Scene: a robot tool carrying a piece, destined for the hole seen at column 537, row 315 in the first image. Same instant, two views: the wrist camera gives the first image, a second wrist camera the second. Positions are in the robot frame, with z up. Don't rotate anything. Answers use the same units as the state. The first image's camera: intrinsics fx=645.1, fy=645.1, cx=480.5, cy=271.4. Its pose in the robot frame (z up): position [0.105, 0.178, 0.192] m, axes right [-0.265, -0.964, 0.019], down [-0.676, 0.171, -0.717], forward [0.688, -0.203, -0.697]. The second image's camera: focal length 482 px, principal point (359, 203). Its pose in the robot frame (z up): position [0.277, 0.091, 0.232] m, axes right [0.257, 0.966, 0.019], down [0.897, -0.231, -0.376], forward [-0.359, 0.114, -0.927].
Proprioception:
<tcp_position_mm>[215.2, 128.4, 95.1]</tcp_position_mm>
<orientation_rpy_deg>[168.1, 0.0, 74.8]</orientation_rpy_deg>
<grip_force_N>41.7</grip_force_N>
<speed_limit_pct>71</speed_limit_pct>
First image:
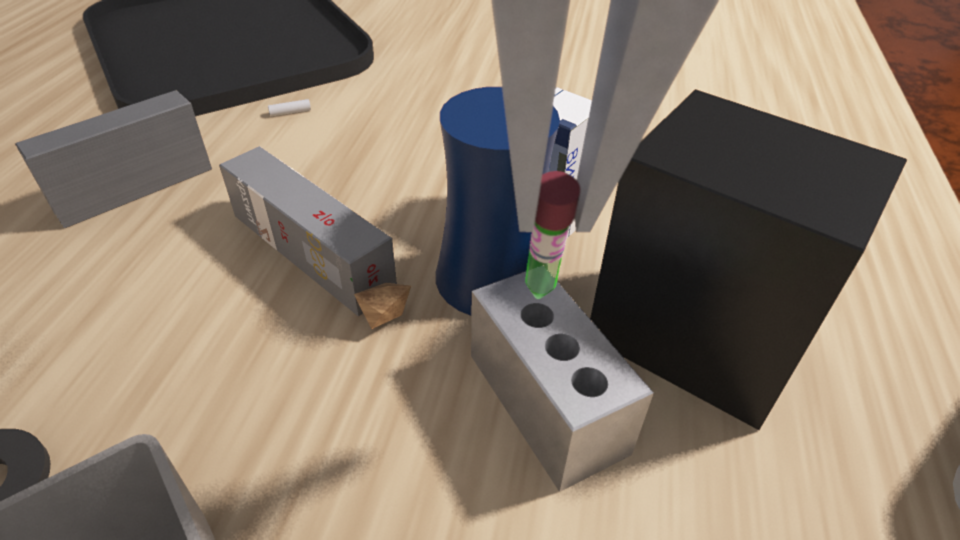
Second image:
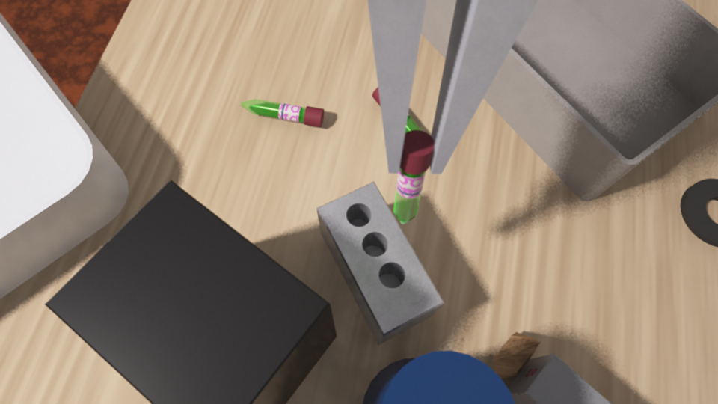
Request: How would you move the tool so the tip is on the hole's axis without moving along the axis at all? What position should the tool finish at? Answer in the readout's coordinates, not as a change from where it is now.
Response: [228.7, 122.0, 95.1]
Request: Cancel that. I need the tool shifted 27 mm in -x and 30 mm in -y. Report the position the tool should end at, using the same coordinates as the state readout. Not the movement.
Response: [188.2, 98.4, 95.1]
